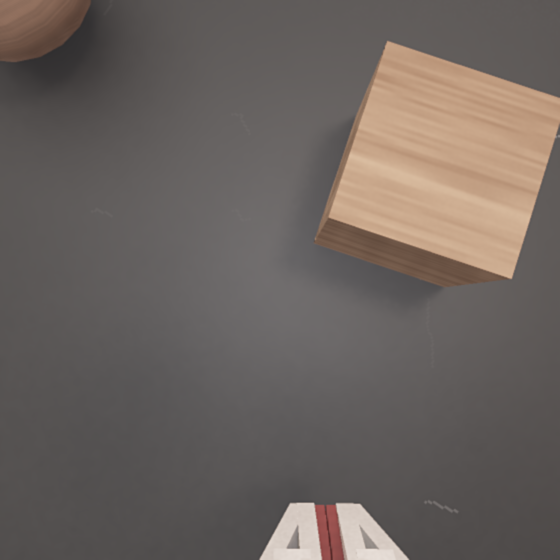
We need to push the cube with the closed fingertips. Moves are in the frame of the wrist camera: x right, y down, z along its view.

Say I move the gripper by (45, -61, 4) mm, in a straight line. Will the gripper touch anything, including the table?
Yes.

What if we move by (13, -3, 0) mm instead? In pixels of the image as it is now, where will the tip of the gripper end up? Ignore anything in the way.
(388, 505)

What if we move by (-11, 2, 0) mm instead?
(267, 528)

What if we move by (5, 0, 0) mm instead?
(350, 517)

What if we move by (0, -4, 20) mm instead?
(316, 460)
